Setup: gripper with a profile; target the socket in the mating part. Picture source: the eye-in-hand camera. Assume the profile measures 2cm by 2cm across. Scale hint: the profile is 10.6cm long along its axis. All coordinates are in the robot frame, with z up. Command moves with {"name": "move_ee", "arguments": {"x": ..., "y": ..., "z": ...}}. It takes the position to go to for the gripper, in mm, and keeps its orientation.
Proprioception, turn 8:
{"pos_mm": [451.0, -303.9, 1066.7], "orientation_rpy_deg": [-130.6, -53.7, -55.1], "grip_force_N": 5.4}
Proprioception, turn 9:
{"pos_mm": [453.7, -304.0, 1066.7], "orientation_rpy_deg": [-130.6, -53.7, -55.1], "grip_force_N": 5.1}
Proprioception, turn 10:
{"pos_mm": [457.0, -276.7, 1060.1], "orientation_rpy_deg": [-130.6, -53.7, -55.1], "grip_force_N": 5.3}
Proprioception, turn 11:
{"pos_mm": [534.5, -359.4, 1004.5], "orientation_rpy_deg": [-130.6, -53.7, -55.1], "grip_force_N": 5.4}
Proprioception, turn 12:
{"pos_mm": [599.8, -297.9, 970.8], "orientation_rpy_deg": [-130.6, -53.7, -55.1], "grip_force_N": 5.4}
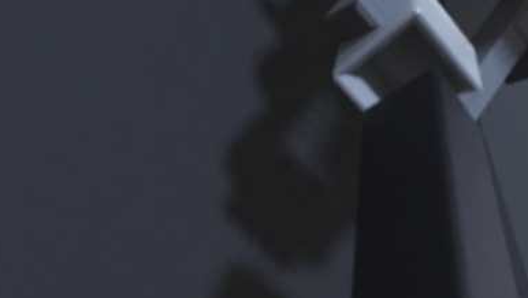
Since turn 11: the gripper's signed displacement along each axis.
[65.3, 61.5, -33.7]
